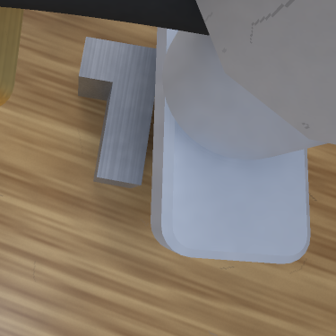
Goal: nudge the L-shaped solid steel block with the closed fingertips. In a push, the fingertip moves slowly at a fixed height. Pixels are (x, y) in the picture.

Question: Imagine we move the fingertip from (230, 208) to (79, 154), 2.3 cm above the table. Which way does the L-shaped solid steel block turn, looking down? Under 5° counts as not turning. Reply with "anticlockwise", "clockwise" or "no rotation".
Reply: clockwise
